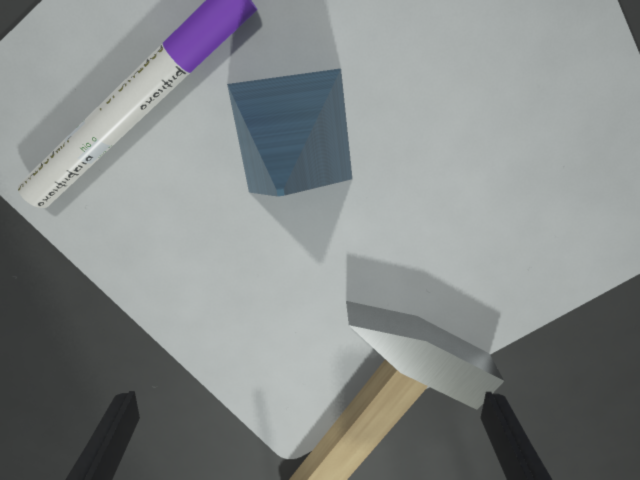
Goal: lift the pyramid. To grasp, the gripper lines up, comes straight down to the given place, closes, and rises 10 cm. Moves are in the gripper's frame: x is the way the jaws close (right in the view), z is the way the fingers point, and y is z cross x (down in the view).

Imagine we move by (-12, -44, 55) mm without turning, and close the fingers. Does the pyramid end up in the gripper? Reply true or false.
true

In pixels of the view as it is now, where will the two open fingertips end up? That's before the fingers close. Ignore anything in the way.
(140, 179) and (414, 182)

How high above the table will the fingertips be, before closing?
78 mm

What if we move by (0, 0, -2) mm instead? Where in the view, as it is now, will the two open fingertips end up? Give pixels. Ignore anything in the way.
(133, 409) and (484, 409)

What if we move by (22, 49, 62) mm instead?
(257, 387) and (469, 387)

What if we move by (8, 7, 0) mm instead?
(172, 422) and (509, 422)

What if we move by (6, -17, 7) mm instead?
(159, 334) and (504, 335)
